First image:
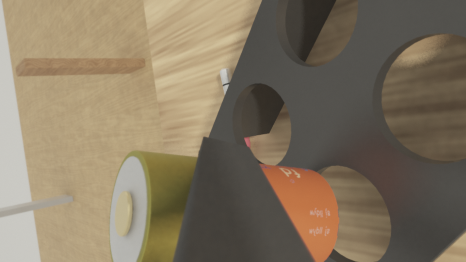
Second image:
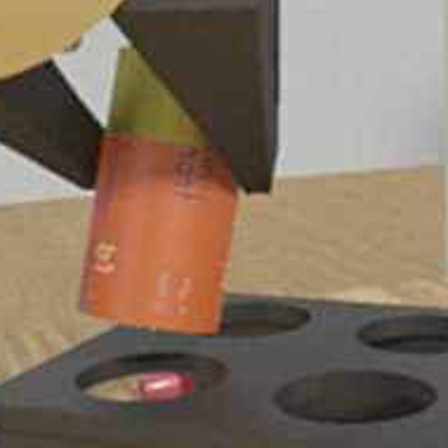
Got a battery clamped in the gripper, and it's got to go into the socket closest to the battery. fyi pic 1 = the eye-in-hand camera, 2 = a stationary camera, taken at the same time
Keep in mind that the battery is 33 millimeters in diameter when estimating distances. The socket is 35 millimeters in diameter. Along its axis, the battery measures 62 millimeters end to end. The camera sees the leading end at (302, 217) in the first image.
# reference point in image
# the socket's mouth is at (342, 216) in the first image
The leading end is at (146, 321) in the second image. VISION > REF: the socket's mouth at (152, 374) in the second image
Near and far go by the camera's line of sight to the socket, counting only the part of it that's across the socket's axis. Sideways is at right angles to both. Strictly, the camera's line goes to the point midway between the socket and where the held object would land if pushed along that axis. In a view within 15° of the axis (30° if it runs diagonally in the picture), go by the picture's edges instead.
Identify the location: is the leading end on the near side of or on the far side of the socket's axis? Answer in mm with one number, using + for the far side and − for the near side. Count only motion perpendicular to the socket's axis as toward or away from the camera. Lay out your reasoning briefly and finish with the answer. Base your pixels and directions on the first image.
The first image: leading end at (302, 217), socket at (342, 216)
The second image: leading end at (146, 321), socket at (152, 374)
Let g be the gap along the axis, d the offset away from the first image's camera, and s the offset downward in the first image
s ≈ -4.6 mm
In the first image it looks 12.1 mm out along the axis: 0.64 g + 0.77 d + 0.02 s = 12.1
In the second image it looks 12.4 mm out along the axis: 0.95 g + 0.24 d - 0.17 s = 12.4
Solving: g = 10.4 mm, d = 7.2 mm
Answer: 7.2

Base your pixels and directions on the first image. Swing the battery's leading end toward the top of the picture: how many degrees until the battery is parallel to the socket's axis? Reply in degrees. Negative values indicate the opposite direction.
16

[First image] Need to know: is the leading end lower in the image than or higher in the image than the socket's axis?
higher
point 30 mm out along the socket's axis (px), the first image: (281, 242)
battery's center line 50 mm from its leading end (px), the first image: (165, 214)
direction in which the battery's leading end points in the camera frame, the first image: [0.84, 0.13, 0.52]
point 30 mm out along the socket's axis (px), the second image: (144, 245)
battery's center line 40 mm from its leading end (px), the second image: (175, 150)
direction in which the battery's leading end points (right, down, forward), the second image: [-0.17, 0.99, 0.03]
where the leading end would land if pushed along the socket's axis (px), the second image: (149, 363)
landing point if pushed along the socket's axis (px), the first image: (322, 209)

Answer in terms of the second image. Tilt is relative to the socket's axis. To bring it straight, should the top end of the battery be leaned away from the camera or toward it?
Lean it 9 degrees toward the camera.
